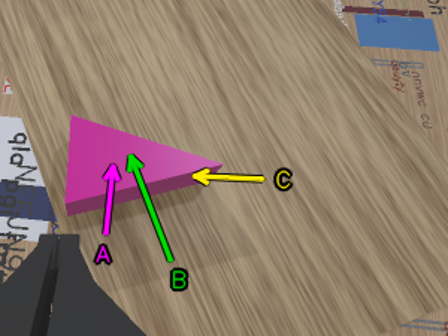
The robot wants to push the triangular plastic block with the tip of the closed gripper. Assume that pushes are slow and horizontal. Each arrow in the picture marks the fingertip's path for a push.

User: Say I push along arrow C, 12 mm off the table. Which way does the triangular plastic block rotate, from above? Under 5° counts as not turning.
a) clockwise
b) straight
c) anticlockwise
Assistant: b
